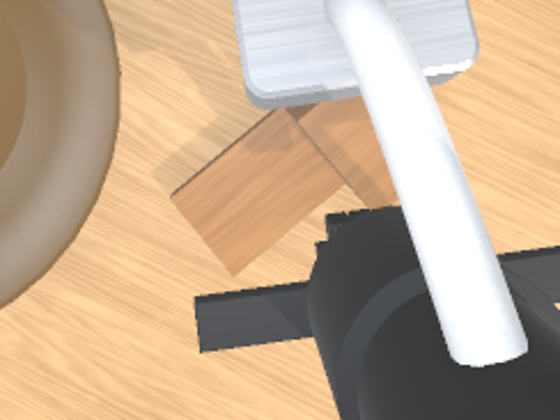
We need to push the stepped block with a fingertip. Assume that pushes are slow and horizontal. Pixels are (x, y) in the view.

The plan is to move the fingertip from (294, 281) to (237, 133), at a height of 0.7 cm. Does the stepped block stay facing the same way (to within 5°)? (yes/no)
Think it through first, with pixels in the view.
In the view, it goes mostly up.
The center of mass is at (329, 143). Projected to the push's height, it's at (321, 135).
The push's line passes left of the center of mass.
Pushing up, left of the center of mass, turns it clockwise.
Answer: no
